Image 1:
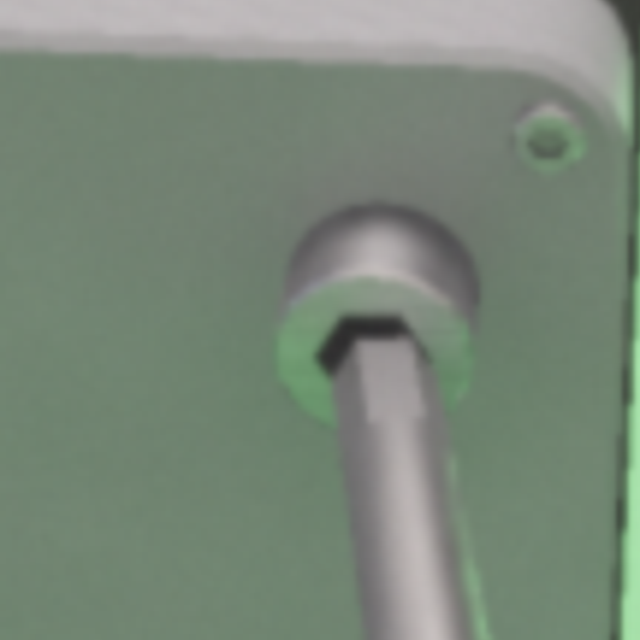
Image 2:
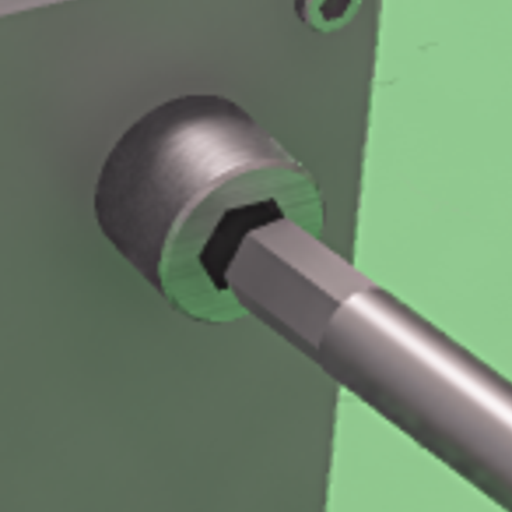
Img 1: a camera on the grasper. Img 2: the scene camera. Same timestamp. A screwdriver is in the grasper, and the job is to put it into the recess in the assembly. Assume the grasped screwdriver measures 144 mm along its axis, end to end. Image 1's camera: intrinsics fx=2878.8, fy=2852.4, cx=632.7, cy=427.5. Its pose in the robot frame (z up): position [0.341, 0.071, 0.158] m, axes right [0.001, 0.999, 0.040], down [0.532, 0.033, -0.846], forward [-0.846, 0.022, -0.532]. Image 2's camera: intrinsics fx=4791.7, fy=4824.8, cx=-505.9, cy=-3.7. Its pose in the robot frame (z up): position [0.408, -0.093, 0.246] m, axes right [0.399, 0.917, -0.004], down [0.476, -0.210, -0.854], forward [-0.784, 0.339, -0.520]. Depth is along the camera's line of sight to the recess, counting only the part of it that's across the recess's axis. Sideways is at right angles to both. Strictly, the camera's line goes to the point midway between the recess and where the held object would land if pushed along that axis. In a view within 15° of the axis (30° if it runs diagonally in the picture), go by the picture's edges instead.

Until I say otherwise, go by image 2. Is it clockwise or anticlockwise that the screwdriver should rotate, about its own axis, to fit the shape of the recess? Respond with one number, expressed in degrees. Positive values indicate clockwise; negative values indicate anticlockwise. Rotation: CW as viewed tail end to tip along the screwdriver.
1
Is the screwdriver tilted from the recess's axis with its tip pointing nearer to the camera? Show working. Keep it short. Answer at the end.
If it were straight, the screwdriver would be seen about 47° from end-on
It's seen about 53° from end-on
Its tail end leans 53 - 47 = 6° further from the camera, so its tip points nearer to the camera
Answer: yes
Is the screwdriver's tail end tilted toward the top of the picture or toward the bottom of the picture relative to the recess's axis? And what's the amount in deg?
up, 6 deg
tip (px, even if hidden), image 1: (384, 375)
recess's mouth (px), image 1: (372, 358)
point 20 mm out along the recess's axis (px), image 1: (346, 535)
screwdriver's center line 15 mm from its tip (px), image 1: (405, 508)
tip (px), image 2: (259, 258)
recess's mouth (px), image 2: (245, 244)
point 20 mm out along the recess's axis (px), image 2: (409, 407)
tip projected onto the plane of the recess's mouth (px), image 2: (254, 253)
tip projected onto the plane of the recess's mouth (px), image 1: (384, 370)
